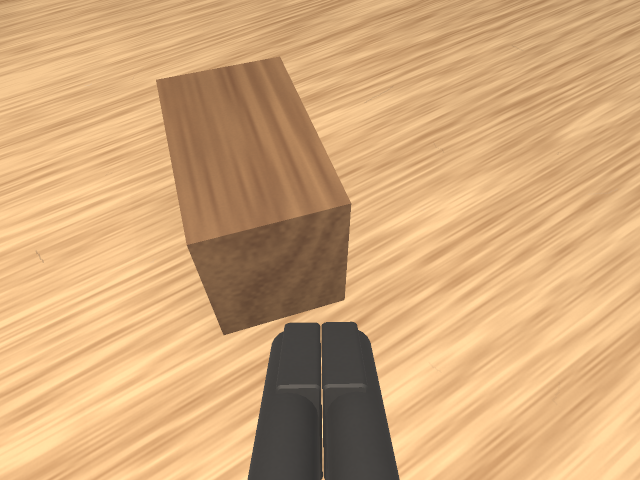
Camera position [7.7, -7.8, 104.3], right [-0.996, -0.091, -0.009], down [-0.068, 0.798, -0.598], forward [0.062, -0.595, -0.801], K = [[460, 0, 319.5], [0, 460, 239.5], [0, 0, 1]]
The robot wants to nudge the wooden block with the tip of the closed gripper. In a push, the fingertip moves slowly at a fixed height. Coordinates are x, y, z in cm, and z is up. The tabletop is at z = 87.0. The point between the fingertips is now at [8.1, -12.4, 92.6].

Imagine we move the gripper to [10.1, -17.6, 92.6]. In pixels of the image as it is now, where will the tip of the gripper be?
[275, 208]

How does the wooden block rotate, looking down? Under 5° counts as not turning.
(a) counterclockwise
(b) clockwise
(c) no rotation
c
